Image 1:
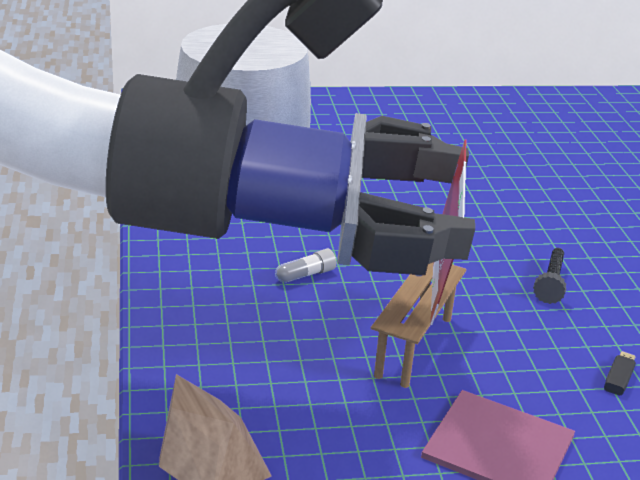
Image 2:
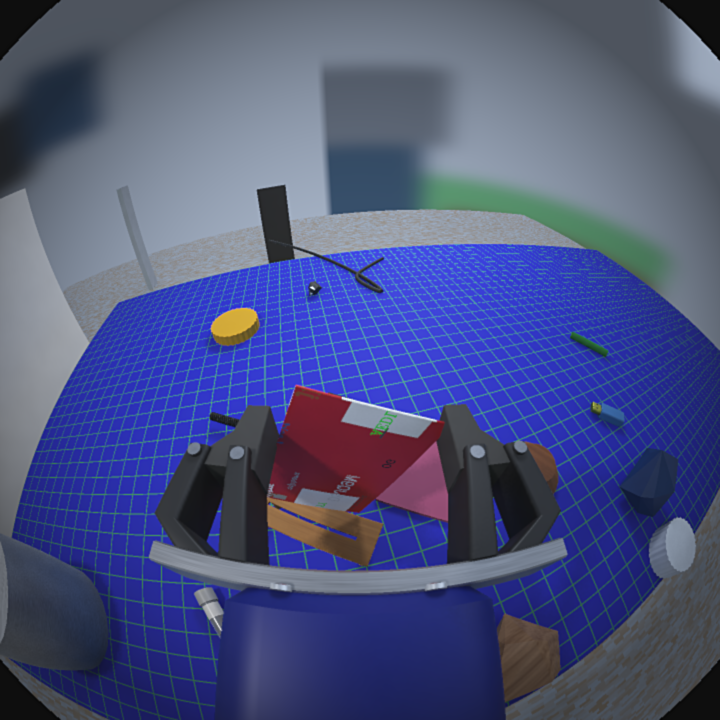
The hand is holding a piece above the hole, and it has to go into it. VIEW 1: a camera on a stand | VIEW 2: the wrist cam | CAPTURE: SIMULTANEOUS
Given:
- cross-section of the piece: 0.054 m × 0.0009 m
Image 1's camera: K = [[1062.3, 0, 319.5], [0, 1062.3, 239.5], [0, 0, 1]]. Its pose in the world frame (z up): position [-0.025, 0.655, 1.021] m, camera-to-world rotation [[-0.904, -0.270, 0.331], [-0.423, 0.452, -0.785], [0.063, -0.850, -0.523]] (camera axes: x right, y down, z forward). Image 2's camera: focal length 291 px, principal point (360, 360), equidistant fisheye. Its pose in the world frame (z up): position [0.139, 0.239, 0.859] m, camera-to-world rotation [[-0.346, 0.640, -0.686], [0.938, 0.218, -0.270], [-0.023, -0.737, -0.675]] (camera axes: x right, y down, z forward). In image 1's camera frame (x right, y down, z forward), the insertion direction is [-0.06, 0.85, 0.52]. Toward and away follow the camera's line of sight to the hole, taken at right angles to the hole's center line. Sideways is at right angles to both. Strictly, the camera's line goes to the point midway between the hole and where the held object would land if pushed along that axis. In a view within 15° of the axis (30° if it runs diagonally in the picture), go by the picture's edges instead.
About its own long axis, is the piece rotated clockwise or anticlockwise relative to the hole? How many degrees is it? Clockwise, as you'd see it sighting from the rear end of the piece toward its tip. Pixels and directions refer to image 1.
20.9° anticlockwise
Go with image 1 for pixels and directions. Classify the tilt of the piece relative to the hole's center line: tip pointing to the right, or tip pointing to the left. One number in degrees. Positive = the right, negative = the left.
-5.1
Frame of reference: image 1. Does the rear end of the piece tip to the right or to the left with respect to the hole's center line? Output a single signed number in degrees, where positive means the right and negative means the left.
5.1
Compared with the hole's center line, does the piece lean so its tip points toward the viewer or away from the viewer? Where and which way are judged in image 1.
away
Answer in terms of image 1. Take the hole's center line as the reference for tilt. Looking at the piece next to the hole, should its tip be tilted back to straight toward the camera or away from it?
Its tip should be tilted back toward the camera.
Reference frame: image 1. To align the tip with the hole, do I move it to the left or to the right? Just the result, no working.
left
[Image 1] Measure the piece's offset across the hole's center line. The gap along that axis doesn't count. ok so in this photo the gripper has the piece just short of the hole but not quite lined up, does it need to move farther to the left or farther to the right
farther to the left
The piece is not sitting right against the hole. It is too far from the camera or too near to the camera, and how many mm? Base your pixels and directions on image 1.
Too near to the camera, by 2 mm.
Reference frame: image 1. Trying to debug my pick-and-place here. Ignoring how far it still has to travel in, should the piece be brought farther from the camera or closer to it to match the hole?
Farther
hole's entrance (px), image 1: (420, 296)
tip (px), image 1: (433, 281)
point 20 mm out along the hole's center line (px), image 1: (424, 266)
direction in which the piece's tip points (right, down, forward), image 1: [-0.08, 0.57, 0.82]
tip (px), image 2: (311, 505)
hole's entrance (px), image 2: (310, 521)
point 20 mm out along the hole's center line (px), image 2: (303, 510)
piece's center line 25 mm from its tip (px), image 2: (324, 487)
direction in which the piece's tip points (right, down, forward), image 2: [-0.37, 0.72, 0.58]
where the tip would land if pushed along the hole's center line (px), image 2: (315, 512)
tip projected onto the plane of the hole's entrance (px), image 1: (430, 300)
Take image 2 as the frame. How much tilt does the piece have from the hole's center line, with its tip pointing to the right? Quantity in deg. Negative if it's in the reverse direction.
-21.4
